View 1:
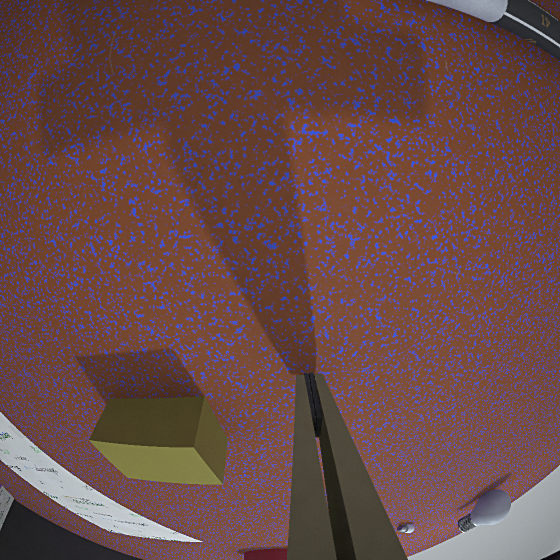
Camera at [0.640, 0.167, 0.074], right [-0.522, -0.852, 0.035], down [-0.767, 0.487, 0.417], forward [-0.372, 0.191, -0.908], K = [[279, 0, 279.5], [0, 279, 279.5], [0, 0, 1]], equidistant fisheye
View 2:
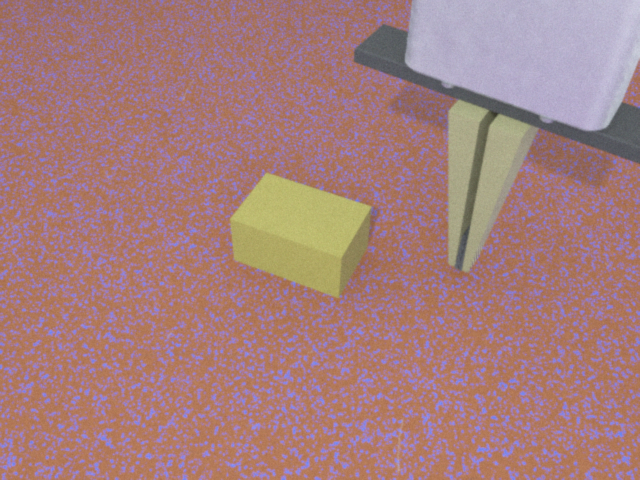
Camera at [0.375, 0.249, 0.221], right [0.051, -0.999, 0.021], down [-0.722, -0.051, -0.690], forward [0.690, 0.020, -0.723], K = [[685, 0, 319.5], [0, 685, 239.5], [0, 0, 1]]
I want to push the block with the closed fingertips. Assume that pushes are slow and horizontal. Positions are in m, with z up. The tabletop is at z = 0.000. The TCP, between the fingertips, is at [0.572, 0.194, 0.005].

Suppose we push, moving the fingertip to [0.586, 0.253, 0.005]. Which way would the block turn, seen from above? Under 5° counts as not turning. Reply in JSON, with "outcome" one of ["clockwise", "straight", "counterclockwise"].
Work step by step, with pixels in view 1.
The push goes from [308, 382] to [165, 410].
In view 1, it goes mostly left.
The center of mass is at [161, 442]. Projected to the push's height, it's at [165, 428].
The push's line passes above the center of mass.
Pushing left, above the center of mass, turns it counterclockwise.
Answer: {"outcome": "counterclockwise"}
